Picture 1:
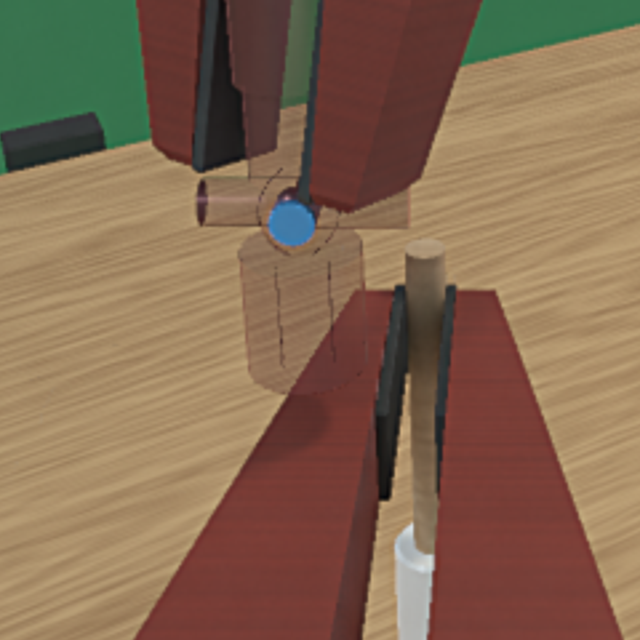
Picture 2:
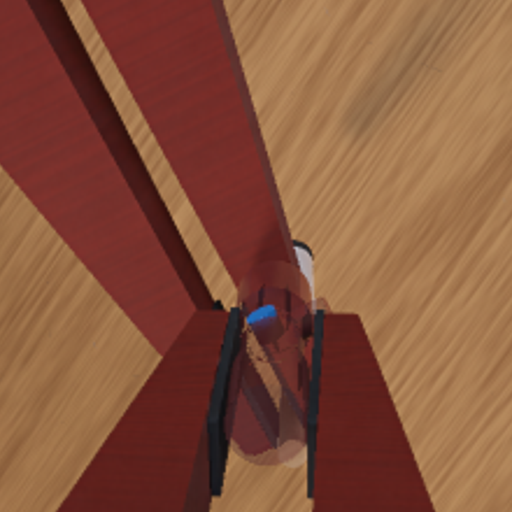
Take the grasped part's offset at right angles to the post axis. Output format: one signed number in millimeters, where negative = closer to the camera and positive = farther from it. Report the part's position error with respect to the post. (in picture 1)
-30.8
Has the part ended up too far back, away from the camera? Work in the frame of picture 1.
No
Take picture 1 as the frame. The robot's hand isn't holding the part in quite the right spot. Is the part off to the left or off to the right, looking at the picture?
It's off to the left.
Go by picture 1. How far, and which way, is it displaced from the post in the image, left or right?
16.2 mm left
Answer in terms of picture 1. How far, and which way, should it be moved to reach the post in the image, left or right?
16.2 mm right
